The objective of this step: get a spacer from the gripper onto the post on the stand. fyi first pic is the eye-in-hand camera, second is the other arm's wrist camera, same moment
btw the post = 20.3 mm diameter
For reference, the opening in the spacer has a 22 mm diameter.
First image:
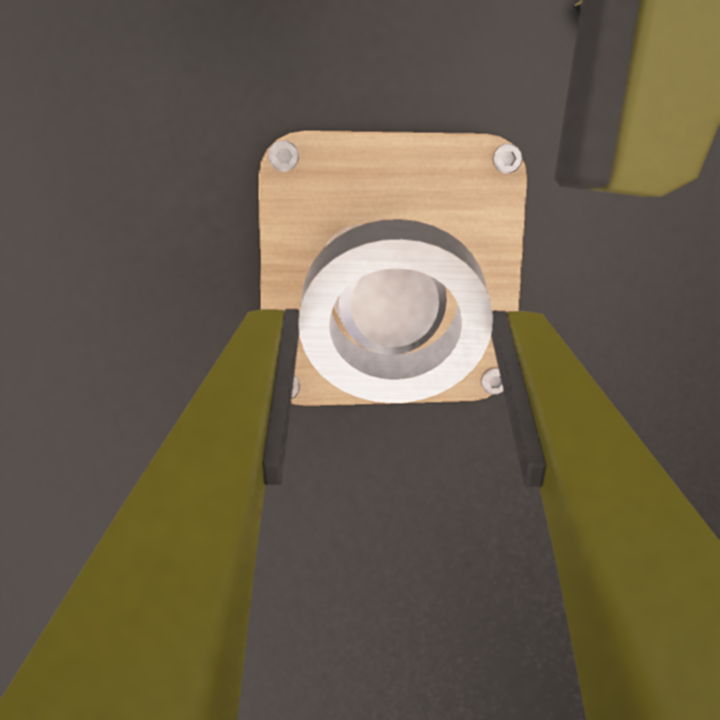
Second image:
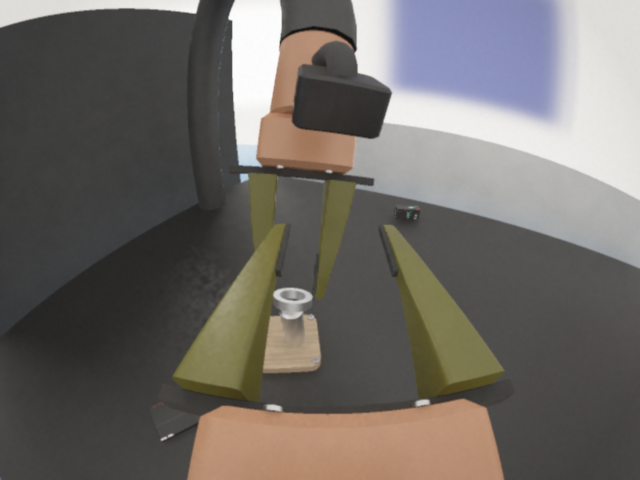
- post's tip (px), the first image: x=395, y=303
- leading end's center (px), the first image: x=394, y=302
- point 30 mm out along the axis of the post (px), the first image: x=431, y=342
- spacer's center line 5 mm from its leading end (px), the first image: x=395, y=318
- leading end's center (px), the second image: x=292, y=303
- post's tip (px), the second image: x=291, y=308
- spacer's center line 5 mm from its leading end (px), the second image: x=292, y=298
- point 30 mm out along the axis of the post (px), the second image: x=288, y=282
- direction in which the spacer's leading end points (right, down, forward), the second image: [-0.10, 0.98, 0.17]
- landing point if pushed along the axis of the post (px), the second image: x=293, y=310
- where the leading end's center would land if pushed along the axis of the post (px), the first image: x=386, y=294
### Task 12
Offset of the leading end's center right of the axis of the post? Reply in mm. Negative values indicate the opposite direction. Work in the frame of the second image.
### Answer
1.5
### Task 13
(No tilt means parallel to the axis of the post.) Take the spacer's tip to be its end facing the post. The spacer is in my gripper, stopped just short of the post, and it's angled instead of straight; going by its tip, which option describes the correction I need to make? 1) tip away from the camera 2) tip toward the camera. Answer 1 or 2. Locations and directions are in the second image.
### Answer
1
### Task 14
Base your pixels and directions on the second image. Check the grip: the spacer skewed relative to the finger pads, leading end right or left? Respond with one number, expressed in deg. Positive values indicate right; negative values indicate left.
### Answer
0
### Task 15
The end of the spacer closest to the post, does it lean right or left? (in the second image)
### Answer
It leans left.
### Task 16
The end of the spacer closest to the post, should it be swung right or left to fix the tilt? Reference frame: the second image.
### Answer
It should be swung right.
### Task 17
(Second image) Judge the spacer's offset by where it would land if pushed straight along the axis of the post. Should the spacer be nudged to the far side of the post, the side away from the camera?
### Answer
Yes
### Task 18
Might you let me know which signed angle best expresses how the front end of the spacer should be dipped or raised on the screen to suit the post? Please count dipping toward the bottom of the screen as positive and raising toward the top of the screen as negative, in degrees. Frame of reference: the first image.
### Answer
+20°
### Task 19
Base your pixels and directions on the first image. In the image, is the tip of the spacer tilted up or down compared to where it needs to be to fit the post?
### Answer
up
